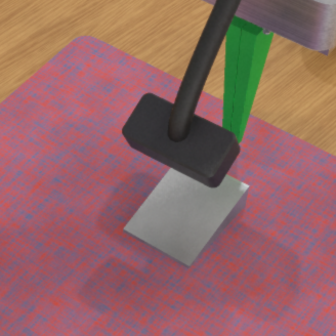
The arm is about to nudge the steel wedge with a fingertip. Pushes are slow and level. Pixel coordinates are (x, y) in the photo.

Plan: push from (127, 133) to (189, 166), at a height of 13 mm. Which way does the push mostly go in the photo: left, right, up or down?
right

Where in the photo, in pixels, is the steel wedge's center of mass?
(192, 204)

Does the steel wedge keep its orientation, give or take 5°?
No.
